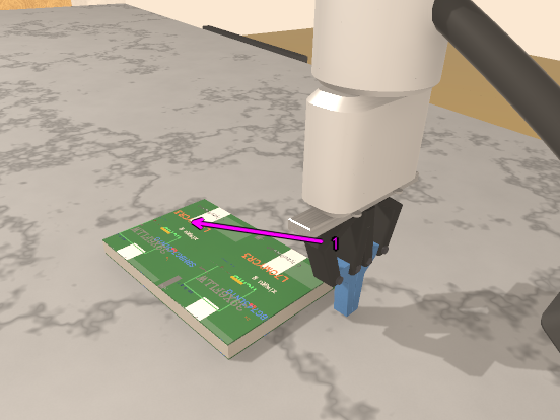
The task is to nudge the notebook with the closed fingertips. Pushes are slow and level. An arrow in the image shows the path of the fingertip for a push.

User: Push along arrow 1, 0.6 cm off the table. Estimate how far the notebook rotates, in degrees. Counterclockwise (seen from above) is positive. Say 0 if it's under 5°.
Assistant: 18
